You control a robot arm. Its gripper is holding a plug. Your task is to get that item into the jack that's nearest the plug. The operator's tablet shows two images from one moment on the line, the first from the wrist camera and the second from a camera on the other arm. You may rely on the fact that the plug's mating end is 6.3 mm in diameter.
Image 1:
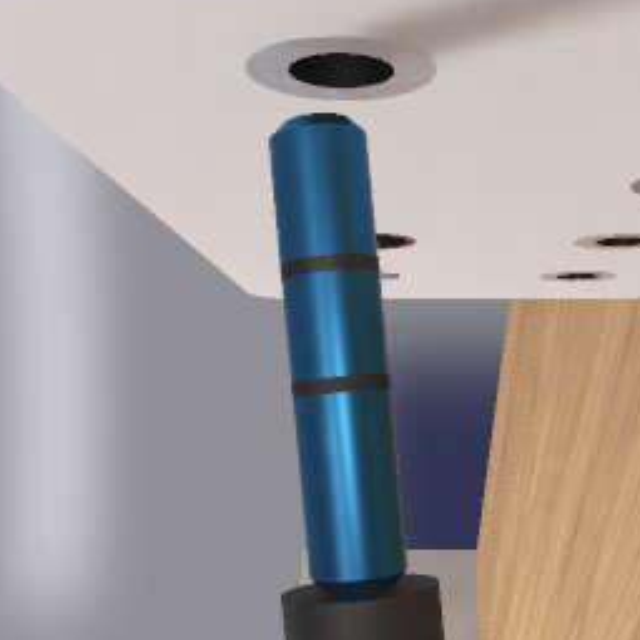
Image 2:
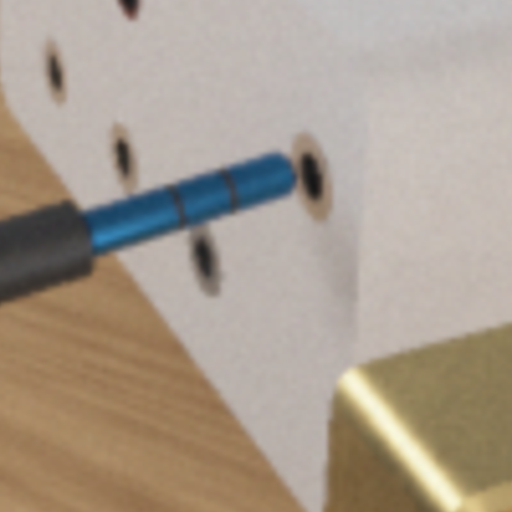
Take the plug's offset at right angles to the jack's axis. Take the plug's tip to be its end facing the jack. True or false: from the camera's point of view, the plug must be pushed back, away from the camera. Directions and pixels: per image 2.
True

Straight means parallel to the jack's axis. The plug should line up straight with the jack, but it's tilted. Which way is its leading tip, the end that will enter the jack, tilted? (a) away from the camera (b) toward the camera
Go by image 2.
b

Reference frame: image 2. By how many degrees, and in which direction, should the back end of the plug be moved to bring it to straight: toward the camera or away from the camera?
3°, toward the camera

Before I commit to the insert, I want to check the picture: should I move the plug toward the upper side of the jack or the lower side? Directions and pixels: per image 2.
Move it toward the lower side in the picture.

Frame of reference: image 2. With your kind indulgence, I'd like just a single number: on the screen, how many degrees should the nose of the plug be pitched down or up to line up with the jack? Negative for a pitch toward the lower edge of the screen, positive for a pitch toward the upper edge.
-5°

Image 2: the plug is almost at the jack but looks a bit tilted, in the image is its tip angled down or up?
its tip is angled up.

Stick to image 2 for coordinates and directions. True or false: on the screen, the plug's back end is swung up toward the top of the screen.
False
